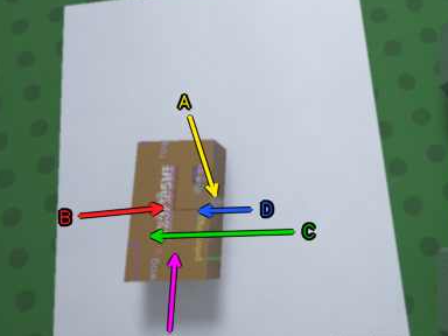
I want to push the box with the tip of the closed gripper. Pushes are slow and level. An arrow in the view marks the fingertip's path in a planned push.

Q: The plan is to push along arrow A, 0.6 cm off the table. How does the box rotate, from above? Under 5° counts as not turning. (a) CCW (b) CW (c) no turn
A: b
